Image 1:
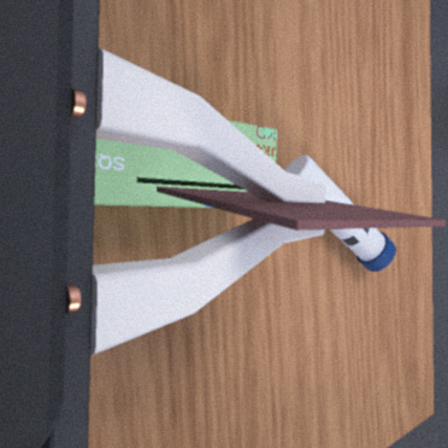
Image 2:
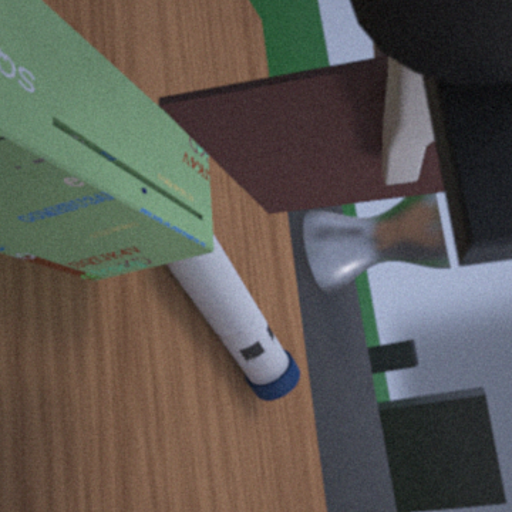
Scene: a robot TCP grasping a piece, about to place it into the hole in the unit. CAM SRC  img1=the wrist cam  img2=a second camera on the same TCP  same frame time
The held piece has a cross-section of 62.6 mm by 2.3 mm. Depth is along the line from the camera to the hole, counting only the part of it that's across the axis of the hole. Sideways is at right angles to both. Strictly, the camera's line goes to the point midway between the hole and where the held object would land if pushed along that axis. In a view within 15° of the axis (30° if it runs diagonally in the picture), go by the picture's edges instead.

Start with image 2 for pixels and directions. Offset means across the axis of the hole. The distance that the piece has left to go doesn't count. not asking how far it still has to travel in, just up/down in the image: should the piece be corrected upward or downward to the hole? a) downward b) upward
b

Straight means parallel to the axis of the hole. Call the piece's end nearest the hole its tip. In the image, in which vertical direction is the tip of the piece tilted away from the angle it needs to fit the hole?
Up

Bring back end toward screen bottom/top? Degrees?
Toward screen top, 6°

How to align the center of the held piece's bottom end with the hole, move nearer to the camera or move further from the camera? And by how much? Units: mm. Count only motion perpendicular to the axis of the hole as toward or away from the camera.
2.9 mm further

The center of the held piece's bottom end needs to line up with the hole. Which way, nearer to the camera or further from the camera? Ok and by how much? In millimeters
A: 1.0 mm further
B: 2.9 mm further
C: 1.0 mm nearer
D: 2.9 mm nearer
B
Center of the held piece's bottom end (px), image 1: (232, 193)
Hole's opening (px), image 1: (207, 184)
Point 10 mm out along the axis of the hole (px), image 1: (215, 184)
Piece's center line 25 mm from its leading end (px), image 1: (261, 199)
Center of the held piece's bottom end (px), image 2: (225, 168)
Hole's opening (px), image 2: (143, 179)
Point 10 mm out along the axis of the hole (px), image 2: (169, 171)
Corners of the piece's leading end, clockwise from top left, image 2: (159, 98), (267, 208), (267, 213), (158, 106)
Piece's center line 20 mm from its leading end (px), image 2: (286, 159)
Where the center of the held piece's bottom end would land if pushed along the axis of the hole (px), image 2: (143, 192)
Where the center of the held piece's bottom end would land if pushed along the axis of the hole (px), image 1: (207, 193)

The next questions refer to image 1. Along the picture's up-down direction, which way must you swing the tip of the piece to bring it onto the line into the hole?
Downward

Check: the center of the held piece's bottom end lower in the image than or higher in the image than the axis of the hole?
Lower

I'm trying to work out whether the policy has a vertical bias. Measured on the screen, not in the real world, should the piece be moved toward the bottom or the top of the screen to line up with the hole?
Top

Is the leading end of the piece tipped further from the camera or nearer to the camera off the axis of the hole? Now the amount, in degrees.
2° nearer

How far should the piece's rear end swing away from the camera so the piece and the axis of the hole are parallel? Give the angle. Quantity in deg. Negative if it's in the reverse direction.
-2
